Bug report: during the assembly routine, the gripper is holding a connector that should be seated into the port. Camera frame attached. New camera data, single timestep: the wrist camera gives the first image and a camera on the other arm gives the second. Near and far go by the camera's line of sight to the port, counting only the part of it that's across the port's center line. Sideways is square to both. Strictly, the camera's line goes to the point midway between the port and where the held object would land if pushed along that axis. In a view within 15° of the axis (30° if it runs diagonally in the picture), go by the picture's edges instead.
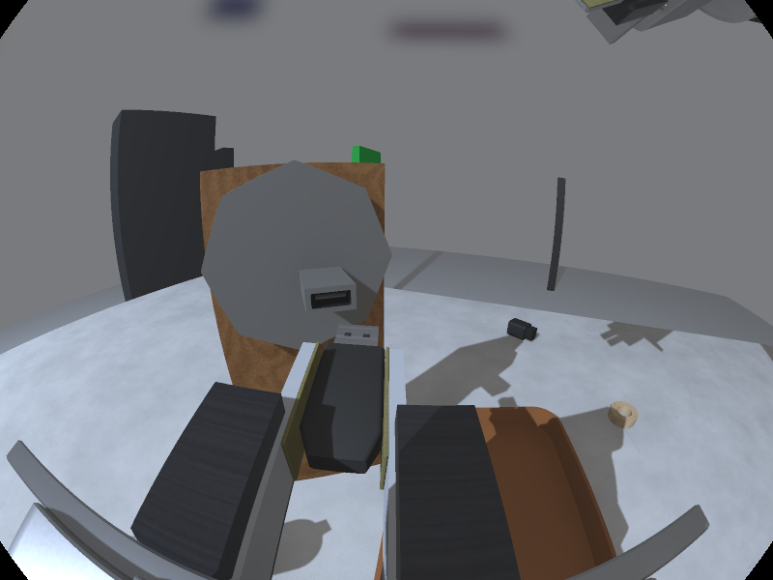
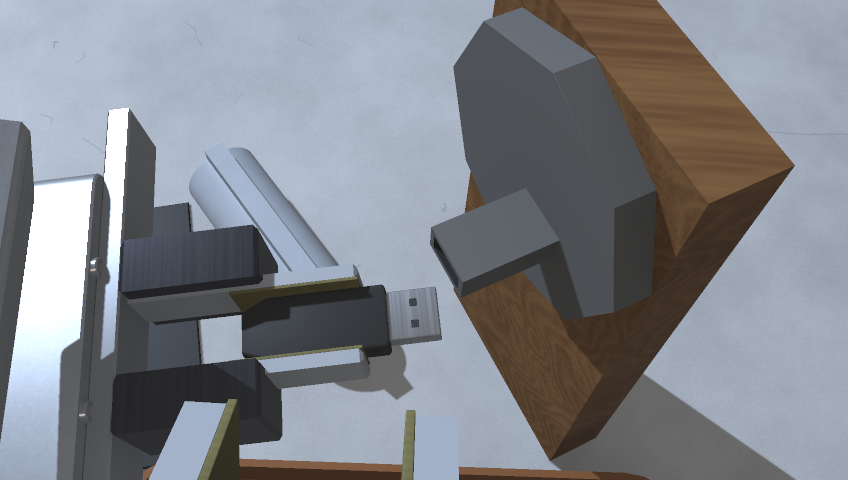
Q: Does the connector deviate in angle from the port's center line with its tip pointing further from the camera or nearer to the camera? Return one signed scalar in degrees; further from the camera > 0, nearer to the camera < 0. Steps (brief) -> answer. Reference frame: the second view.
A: If it were straight, the connector would be seen about 77° from end-on
It's seen about 91° from end-on
Its rear end leans 91 - 77 = 14° further from the camera, so its tip points nearer to the camera
=> -14
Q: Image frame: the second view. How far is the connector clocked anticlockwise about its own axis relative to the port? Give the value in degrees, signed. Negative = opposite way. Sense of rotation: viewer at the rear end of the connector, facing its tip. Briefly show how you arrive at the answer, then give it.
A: Across its tip, its midline runs from [436, 289] to [441, 337]
Matched to the port, that would run from [436, 290] to [441, 337]
So it's rolled about 2° clockwise
=> -2
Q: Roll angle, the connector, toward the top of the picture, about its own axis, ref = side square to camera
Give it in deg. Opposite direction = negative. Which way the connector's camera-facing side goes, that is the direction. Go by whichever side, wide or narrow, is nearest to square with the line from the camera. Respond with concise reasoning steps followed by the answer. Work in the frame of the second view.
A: Across its tip, its midline runs from [436, 289] to [441, 337]
Square to the camera, that would run from [435, 287] to [442, 338]
So it's rolled about 20° toward the top of the picture
=> +20
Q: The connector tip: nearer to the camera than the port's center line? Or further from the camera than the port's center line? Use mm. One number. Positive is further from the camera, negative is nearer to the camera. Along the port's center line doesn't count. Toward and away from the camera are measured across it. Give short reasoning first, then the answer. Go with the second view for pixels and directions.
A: The second view: tip at [438, 313], port at [445, 262]
The first view: tip at [358, 331], port at [331, 299]
Let g be the gap along the axis, d the offset away from the second view's camera, and s the offset downward in the second view
s ≈ 10.1 mm
In the second view it looks 6.1 mm out along the axis: 0.97 g + 0.25 d - 0.01 s = 6.1
In the first view it looks 2.9 mm across the axis (right is positive): -0.71 d + 0.7 s = 2.9
Solving: g = 4.9 mm, d = 5.9 mm
=> +5.9
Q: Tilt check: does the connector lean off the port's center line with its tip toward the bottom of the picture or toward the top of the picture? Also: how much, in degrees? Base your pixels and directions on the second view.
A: Down, 17°
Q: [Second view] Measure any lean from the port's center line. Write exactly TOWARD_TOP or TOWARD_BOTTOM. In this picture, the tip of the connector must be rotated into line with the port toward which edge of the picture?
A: TOWARD_TOP
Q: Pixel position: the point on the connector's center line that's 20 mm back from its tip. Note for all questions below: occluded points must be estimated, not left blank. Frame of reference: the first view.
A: [351, 374]
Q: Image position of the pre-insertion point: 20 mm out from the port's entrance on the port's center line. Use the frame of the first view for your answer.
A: [345, 326]
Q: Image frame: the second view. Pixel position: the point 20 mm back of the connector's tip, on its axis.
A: [354, 323]
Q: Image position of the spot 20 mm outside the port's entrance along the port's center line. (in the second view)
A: [366, 296]
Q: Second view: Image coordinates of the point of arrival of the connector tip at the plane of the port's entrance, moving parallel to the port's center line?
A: [457, 305]
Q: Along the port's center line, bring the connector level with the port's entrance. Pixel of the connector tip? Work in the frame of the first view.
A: [354, 324]
